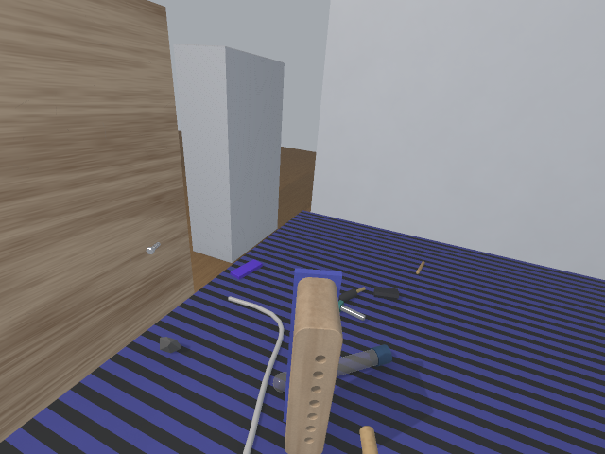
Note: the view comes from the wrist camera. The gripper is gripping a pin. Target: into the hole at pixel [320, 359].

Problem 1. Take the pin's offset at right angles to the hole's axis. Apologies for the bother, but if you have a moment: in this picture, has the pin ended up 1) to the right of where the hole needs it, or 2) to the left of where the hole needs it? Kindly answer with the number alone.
1

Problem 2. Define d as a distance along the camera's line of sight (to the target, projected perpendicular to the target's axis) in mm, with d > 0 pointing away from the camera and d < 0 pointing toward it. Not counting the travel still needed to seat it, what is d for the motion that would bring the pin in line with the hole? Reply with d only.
13

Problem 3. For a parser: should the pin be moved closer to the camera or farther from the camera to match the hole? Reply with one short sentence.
It should be moved farther from the camera.

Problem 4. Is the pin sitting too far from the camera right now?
No
